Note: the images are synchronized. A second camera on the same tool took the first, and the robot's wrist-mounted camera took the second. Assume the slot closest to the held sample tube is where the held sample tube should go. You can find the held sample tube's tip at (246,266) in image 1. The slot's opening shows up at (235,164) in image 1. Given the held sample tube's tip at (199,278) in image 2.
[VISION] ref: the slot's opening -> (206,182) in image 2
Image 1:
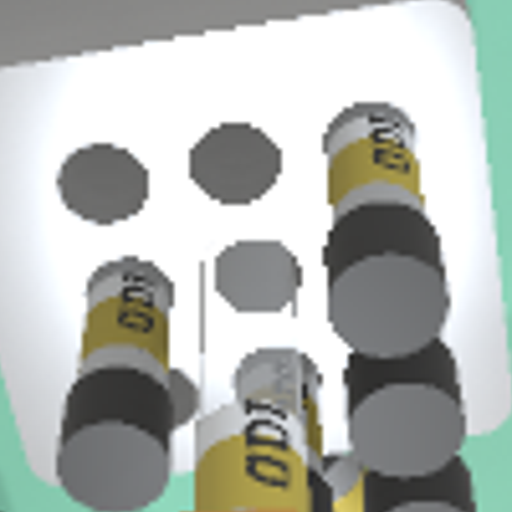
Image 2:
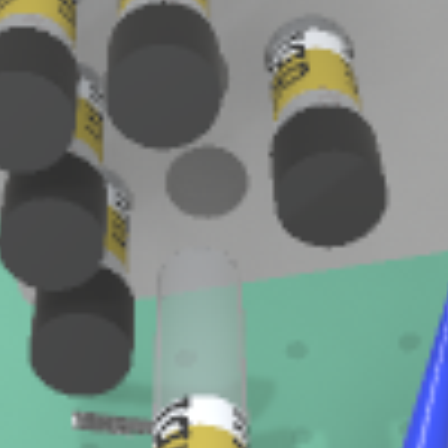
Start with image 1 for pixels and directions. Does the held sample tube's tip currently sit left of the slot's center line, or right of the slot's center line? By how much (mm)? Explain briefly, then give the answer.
Tip at (246,266), slot at (235,164)
Gap along the axis ≈ 24.5 mm
Pushed straight in, it lands at (247,164)
Its miss has a component of 11.6 px right
Scale that way ≈ 7.97 px/mm
Offset = 11.6 / 7.97 = 1.5 mm
Answer: right, 1.5 mm
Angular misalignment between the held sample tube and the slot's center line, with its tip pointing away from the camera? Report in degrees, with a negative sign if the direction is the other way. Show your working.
If it were straight, the held sample tube would be seen about 32° from end-on
It's seen about 33° from end-on
Its tail end leans 33 - 32 = 1° away from the camera, so its tip points towards the camera
Answer: -1
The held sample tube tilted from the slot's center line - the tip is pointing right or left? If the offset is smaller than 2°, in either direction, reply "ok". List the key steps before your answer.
Tip at (246,266)
30 mm back along its center line: (249,425)
If it were straight, that would be at (245,421)
The difference has a component of 4.0 px right
At about 9.83 px/mm, that's 4.0 / 9.83 = 0.4 mm
Its tail end leans asin(0.4 / 30) = 1° that way, so its tip points left
Answer: ok
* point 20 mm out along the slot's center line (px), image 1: (234,246)
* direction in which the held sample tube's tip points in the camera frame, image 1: [0.04, -0.58, 0.81]
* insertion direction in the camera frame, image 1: [0.06, -0.56, 0.82]
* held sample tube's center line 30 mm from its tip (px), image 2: (200,417)
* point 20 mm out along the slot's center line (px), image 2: (209,259)
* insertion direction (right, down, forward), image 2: [0.03, -0.60, 0.80]
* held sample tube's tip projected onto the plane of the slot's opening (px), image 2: (196,182)
